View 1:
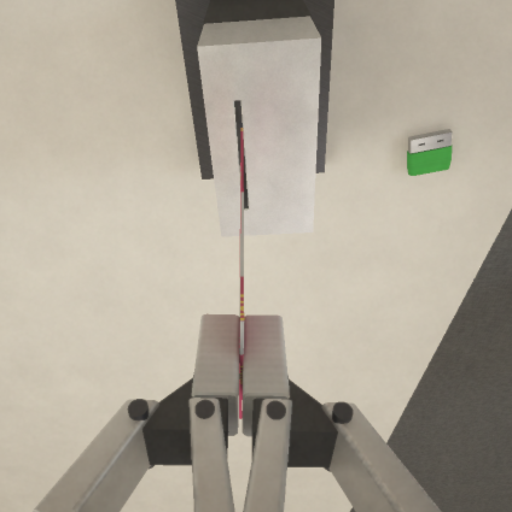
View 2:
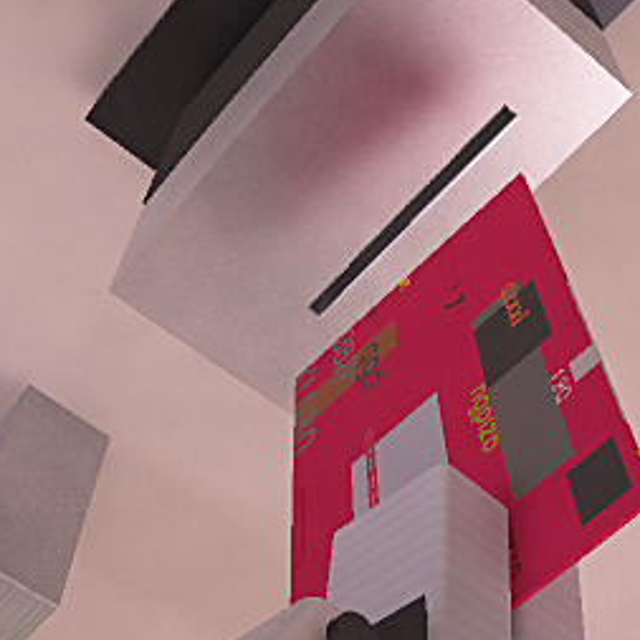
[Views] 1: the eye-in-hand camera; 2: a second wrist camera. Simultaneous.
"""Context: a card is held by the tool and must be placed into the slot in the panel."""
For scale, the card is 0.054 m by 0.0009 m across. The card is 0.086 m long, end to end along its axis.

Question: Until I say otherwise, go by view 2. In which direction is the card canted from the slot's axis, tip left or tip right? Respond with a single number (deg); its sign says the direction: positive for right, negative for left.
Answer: -4
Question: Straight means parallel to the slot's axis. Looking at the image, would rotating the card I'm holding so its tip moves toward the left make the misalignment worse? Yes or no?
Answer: Yes
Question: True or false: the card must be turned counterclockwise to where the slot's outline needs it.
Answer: True
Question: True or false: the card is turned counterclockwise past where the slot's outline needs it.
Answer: False
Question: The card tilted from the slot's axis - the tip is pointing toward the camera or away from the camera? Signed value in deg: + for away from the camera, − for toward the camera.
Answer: 4
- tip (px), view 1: (241, 184)
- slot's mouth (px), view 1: (241, 159)
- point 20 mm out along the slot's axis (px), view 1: (241, 183)
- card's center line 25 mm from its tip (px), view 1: (241, 225)
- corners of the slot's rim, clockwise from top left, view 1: (234, 101), (240, 100), (248, 209), (242, 209)
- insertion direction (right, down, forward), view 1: [0.00, -0.62, 0.79]
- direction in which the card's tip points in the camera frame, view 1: [0.00, -0.69, 0.73]
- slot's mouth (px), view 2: (407, 217)
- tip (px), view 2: (405, 280)
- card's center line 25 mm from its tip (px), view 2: (416, 355)
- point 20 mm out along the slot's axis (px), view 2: (407, 272)
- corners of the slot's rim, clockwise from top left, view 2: (505, 107), (516, 117), (319, 317), (308, 309)
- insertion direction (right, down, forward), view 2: [-0.04, -0.51, 0.86]
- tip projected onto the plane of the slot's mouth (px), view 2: (405, 219)
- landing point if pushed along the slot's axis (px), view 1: (241, 158)
